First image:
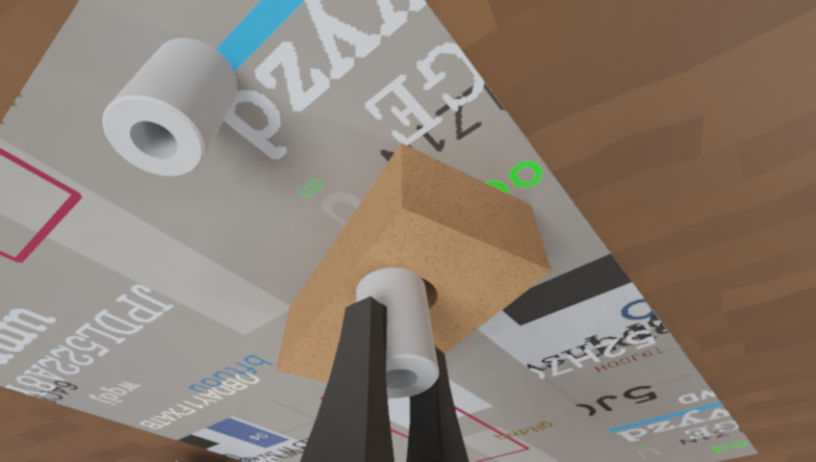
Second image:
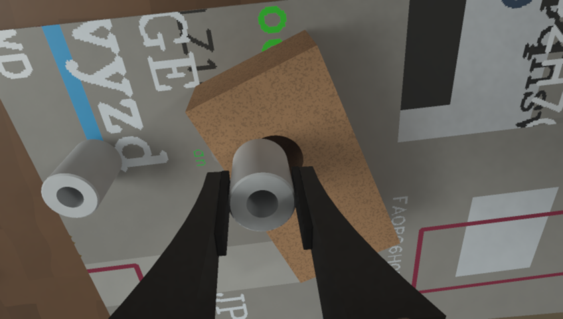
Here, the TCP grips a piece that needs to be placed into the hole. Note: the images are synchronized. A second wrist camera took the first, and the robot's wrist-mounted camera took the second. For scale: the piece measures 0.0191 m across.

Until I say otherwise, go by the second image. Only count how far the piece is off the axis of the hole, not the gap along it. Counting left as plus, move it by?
-5.1 mm
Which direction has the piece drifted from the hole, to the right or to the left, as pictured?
It has drifted to the left.
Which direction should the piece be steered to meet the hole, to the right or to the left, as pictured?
It should be steered to the right.
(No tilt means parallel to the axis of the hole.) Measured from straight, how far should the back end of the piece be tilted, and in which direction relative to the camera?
6°, away from the camera
